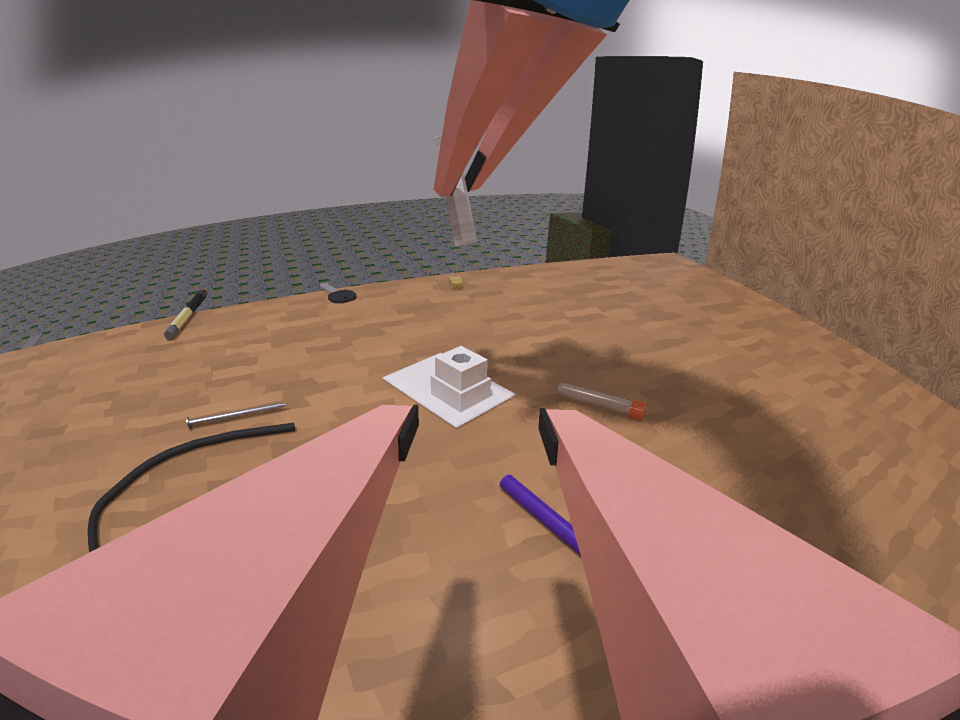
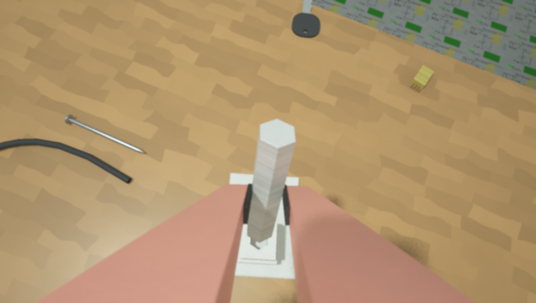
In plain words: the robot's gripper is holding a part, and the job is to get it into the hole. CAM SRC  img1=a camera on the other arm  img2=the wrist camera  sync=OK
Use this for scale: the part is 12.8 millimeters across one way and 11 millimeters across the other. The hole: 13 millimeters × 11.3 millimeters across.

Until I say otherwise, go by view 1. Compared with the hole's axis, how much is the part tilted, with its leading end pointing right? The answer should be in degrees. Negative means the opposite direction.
+13

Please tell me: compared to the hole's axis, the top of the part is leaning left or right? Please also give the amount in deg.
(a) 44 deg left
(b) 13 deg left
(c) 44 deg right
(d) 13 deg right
b

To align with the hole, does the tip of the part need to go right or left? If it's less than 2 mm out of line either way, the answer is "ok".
ok

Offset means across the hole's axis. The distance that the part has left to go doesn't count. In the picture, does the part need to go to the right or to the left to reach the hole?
It needs to go to the left.

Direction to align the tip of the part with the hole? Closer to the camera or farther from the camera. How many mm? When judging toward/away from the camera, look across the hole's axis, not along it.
farther, 4.1 mm

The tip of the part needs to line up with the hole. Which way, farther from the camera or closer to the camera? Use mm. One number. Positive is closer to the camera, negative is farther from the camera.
-4.1

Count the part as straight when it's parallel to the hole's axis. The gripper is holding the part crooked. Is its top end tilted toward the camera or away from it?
away
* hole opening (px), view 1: (461, 358)
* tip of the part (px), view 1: (466, 244)
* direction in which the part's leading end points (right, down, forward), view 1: [0.19, 0.96, 0.22]
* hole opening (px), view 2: (259, 239)
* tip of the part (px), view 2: (259, 230)
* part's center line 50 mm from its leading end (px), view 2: (273, 157)
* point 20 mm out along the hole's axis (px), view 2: (260, 235)
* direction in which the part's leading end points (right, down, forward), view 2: [-0.11, 0.66, 0.74]
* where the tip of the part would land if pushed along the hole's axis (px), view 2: (255, 245)
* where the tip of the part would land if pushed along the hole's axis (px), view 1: (463, 361)

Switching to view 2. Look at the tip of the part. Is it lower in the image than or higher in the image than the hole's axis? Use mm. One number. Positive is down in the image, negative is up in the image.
+3.6

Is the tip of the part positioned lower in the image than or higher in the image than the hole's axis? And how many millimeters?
lower, 3.6 mm
